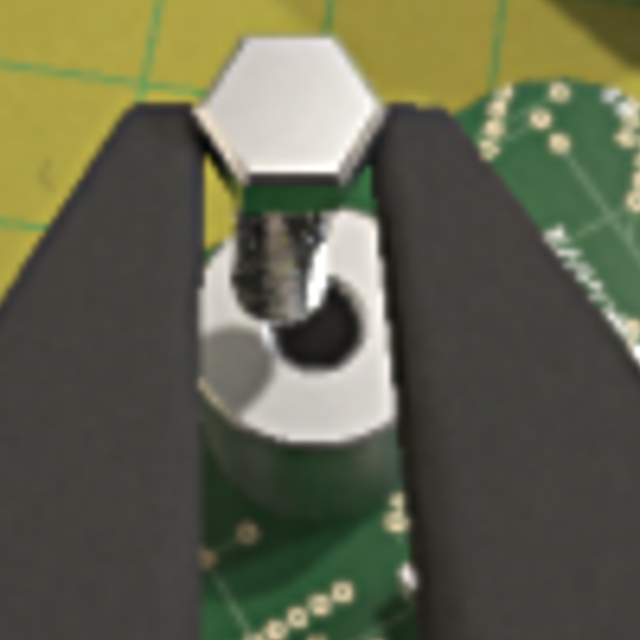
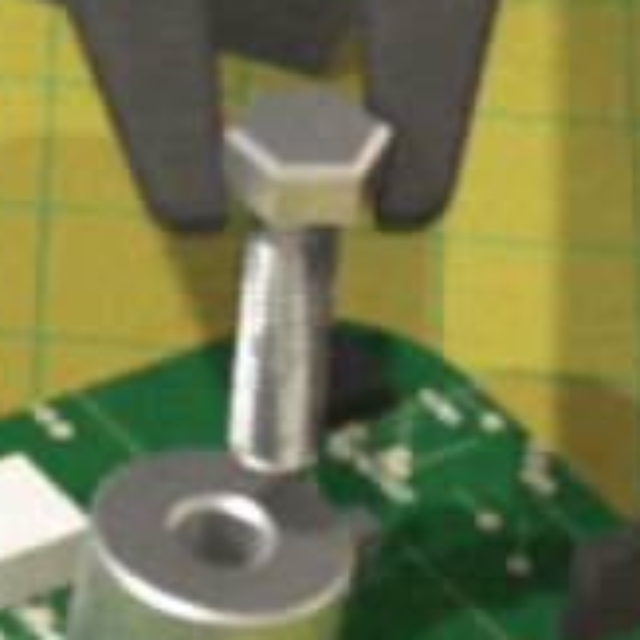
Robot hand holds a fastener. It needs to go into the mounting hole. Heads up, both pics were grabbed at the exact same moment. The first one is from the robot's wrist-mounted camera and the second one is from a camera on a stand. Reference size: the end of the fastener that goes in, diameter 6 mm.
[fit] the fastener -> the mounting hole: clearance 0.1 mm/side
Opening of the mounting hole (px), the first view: (315, 323)
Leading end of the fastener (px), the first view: (276, 284)
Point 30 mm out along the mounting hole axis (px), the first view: (298, 135)
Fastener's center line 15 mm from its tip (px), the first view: (284, 191)
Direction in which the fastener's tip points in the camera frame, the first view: [-0.01, 0.44, 0.90]
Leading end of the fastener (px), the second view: (273, 445)
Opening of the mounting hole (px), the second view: (222, 531)
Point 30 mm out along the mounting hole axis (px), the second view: (294, 180)
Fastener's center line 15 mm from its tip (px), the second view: (292, 269)
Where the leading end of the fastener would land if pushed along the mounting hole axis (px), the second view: (255, 531)
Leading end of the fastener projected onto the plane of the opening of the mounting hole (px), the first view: (281, 326)
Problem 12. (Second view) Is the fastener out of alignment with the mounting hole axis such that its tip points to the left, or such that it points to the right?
Right
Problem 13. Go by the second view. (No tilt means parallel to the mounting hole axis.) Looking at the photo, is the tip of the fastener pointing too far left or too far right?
It's pointing too far right.
